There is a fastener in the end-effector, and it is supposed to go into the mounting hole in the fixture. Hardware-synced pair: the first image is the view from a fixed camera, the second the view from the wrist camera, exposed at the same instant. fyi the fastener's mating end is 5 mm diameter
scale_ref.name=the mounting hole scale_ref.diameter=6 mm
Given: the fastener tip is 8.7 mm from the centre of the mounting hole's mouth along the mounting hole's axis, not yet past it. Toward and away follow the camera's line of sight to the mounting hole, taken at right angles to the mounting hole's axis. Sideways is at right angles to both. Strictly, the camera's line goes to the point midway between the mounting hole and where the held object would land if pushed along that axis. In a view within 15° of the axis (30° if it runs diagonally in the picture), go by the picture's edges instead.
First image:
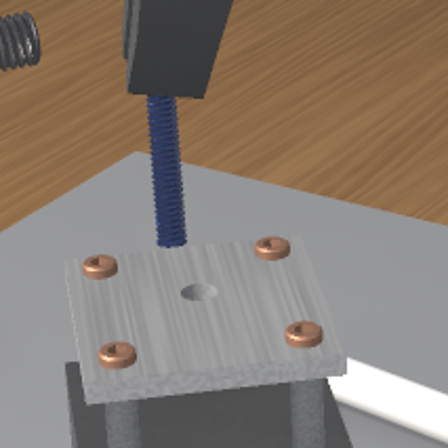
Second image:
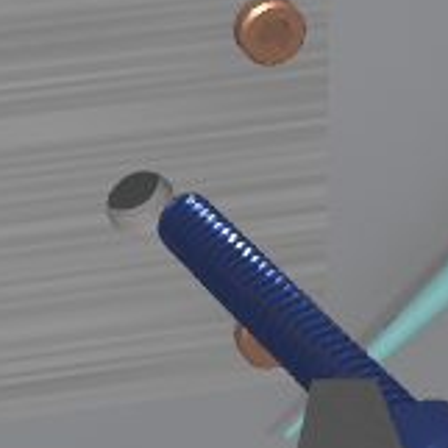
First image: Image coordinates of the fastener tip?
(172, 244)
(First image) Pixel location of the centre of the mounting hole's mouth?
(199, 292)
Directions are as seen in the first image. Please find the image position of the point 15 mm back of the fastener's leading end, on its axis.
(165, 151)
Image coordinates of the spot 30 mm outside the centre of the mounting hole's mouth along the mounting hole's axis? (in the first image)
(188, 119)
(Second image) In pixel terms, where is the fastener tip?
(182, 219)
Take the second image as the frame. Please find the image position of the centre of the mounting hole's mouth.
(140, 203)
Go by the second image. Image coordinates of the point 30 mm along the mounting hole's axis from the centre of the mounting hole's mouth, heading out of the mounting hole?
(282, 446)
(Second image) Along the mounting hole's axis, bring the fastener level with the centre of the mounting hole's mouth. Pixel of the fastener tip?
(147, 162)
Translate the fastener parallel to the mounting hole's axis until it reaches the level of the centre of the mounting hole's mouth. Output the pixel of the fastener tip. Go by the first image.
(175, 292)
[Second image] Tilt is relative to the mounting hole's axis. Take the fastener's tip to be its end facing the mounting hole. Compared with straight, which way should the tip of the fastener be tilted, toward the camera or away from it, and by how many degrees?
Away from the camera, 6°
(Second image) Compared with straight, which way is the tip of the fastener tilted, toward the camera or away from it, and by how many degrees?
Toward the camera, 6°
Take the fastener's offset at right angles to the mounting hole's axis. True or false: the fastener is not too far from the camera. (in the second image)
True
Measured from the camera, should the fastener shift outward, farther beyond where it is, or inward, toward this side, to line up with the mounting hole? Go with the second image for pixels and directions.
Outward
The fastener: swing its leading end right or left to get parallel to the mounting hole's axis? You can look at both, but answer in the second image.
Right
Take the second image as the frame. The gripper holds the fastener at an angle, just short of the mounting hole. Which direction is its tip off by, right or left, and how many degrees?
Left, 10 degrees
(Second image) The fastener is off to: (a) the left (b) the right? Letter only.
b
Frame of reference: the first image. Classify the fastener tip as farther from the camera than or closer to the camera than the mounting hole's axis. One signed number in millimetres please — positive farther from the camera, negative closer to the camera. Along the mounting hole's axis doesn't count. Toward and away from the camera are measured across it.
0
